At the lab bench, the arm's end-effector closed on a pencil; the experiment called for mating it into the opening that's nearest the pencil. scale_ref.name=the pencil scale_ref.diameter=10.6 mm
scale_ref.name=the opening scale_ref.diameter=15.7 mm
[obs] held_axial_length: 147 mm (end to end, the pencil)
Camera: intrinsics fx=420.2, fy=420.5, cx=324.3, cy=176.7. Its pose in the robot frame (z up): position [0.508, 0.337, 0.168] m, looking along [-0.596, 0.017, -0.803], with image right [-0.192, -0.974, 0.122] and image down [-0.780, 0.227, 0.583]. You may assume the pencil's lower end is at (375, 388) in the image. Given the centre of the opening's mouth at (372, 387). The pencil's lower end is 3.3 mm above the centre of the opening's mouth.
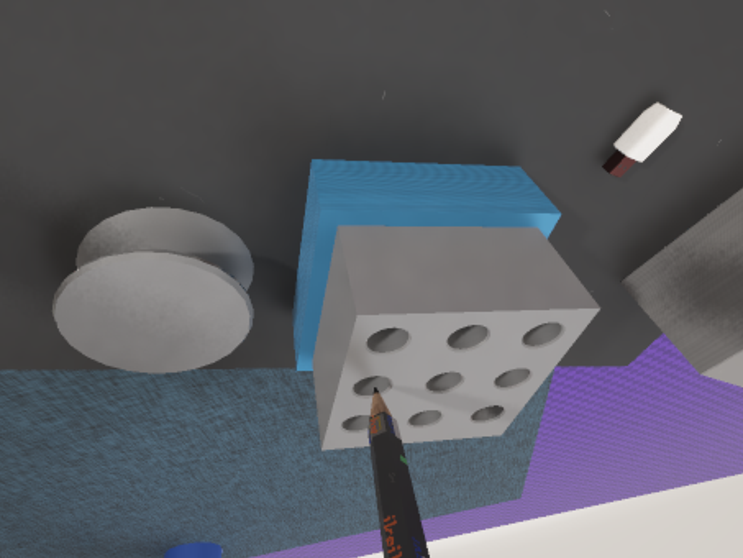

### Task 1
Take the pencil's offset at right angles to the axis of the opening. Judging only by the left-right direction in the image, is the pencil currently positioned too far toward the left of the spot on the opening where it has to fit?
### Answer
No
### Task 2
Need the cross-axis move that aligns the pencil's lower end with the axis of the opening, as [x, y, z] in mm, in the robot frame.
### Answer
[-5.5, 1.3, 0.0]
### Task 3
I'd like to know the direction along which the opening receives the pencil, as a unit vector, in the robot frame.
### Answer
[0.00, 0.00, -1.00]
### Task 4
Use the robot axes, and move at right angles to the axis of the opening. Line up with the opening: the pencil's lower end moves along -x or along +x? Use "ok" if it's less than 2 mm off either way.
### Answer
-x
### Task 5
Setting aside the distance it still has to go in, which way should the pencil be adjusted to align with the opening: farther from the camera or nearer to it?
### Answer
Farther
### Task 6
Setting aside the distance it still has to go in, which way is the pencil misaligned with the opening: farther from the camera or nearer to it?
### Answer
Nearer
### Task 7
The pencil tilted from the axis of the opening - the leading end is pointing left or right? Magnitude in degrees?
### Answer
right, 1.3°
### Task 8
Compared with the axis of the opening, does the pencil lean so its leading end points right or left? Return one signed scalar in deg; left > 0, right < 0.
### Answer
-1.3
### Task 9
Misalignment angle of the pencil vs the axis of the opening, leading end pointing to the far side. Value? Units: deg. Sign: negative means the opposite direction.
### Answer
+34.3
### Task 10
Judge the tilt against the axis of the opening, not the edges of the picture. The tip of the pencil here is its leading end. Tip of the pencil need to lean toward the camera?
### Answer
Yes
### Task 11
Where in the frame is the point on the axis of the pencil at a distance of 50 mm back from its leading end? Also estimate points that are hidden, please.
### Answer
(393, 488)
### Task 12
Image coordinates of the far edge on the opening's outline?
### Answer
(374, 396)
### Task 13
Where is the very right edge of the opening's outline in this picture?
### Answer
(391, 383)
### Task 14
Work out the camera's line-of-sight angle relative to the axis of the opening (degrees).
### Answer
63.7°
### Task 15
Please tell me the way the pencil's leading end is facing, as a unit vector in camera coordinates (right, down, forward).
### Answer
[0.02, -0.04, 1.00]
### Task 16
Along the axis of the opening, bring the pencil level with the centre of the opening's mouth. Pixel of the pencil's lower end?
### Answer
(373, 380)
